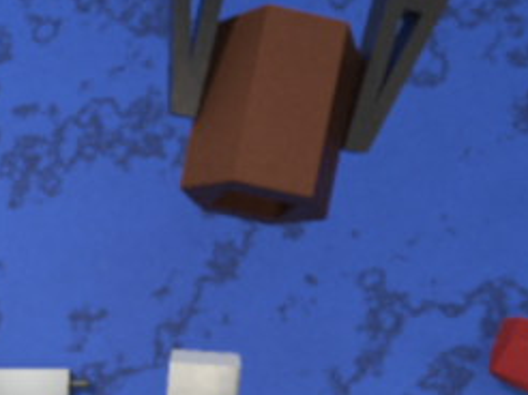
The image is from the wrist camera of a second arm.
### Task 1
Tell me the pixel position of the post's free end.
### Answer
[205, 358]

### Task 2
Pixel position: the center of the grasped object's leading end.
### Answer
[252, 205]

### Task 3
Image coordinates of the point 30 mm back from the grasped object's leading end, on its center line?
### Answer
[286, 40]

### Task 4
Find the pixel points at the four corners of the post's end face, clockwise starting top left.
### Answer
[172, 349], [238, 354], [241, 367], [169, 362]

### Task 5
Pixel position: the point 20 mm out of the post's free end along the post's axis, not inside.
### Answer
[215, 248]

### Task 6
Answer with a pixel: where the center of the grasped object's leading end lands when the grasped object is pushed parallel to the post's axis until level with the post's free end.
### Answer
[237, 354]

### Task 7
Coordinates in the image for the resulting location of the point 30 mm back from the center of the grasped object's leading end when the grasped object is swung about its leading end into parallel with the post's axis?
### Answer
[270, 25]

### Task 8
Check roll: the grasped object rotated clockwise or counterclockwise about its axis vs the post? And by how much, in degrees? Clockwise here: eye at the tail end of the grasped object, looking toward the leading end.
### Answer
Counterclockwise, 11°

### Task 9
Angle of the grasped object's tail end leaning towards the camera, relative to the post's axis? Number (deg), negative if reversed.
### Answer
-16

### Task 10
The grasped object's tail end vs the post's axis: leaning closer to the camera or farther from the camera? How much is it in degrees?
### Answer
Farther, 16°

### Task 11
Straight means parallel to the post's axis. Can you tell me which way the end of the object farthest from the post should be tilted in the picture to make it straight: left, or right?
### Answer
Left

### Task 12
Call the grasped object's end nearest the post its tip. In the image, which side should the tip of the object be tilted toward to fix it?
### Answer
Right

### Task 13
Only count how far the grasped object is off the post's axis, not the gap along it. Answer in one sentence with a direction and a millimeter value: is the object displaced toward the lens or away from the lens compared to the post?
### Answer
It is displaced 6.3 mm away from the lens.

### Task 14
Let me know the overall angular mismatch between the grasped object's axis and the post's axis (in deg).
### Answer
17°
